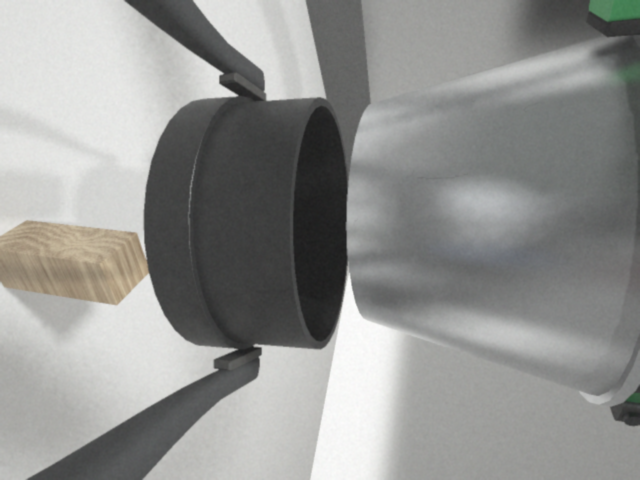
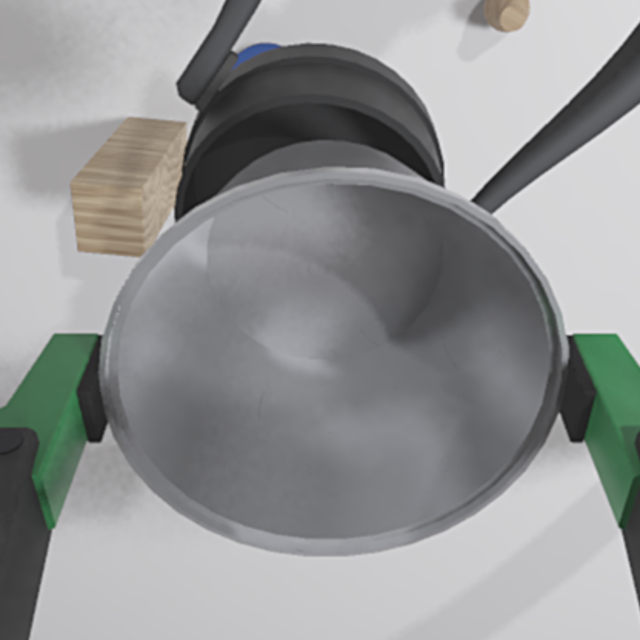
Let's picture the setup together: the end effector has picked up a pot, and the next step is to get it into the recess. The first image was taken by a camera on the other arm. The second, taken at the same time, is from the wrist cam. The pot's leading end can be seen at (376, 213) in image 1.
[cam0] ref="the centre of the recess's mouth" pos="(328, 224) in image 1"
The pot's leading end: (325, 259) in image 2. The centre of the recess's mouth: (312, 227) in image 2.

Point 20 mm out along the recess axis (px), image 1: (405, 225)
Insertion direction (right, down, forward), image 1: [-0.97, -0.02, 0.24]
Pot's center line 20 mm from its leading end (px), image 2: (329, 304)
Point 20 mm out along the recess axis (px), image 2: (310, 274)
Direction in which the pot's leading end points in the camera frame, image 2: [-0.04, -0.49, 0.87]
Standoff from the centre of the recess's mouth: 12.9 mm
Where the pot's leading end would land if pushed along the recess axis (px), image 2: (325, 229)
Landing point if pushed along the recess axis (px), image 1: (327, 213)
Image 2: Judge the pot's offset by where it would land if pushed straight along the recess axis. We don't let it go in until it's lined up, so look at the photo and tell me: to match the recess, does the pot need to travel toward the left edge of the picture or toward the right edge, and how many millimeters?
Toward the left edge, 3.2 mm
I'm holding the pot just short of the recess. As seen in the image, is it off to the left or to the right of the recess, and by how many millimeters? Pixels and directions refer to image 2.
To the right, 3.2 mm
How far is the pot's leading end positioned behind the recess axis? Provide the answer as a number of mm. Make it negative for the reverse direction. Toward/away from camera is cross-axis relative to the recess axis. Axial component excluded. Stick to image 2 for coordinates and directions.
0.5
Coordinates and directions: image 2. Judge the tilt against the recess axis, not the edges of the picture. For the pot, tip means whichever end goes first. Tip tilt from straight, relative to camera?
5° away from the camera.
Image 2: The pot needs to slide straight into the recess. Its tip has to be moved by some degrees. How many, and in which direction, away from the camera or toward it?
5 degrees, toward the camera.
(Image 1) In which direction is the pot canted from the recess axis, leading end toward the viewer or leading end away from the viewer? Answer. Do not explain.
Away
